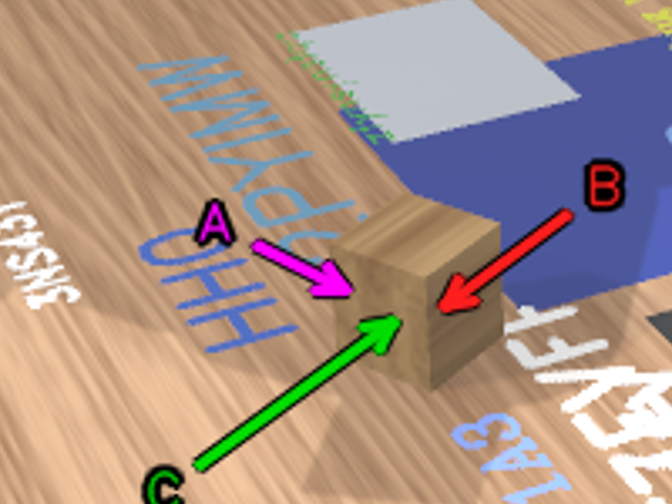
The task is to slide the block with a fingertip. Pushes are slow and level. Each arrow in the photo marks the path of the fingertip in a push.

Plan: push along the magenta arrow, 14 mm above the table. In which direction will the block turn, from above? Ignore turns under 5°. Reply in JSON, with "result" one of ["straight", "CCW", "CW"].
{"result": "CCW"}

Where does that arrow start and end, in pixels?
From (257, 245) to (345, 290)
